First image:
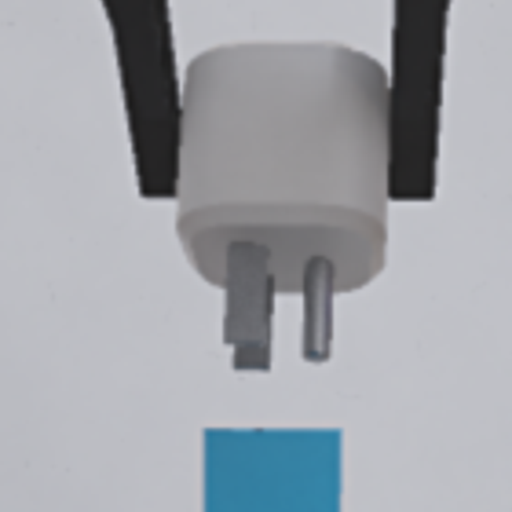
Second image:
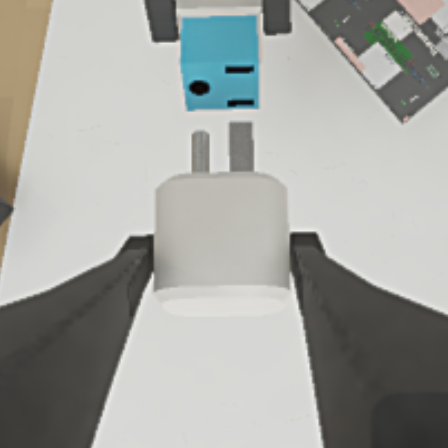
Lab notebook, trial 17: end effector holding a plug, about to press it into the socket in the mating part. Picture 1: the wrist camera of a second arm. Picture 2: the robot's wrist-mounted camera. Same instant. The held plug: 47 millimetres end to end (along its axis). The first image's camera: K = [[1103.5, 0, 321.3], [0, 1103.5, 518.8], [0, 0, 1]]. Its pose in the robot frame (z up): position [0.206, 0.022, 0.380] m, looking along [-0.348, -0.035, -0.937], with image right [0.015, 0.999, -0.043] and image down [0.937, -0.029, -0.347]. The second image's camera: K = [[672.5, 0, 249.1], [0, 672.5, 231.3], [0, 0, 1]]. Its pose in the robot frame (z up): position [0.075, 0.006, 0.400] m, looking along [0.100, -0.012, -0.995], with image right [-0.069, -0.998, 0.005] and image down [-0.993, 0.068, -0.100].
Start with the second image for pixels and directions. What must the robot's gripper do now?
Tilt the plug's back end 15.8° nearer to the camera, pivoting on its tip. Move the plug 6 mm nearer to the camera. Then push it straight in.
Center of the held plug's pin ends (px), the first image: [279, 359]
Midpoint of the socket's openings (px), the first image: [276, 428]
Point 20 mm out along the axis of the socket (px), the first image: [276, 298]
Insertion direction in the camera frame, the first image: [-0.01, 1.00, 0.10]
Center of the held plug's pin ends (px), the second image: [222, 132]
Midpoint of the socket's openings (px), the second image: [221, 87]
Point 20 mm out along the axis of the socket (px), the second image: [221, 145]
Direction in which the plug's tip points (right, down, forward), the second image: [-0.02, -0.96, 0.27]
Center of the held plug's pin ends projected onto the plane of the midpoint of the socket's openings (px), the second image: [222, 102]
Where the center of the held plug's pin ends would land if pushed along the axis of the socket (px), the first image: [279, 427]
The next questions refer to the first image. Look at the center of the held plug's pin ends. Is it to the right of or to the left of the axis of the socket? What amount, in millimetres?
Right, 1 mm
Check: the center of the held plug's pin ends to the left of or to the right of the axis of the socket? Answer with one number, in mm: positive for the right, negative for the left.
1
